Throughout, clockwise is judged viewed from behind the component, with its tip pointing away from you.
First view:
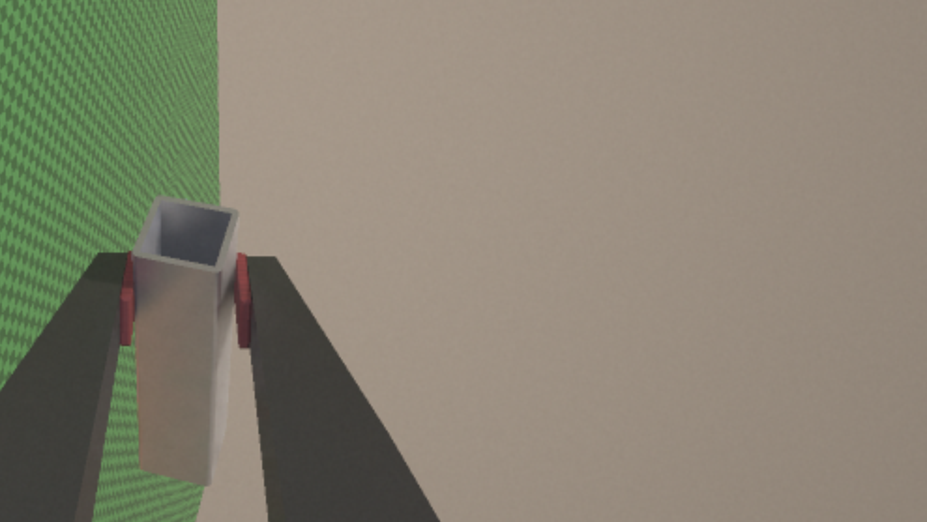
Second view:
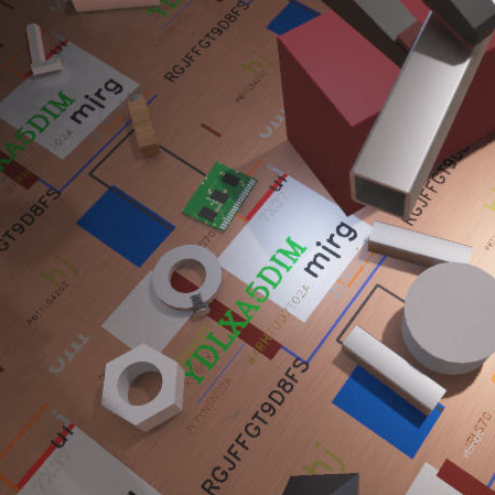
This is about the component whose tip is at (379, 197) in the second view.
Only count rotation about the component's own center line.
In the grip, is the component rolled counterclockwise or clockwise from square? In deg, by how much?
clockwise, 13.6 deg
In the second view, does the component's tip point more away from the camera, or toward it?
toward
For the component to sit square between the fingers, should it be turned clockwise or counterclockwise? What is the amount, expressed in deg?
counterclockwise, 13.6 deg
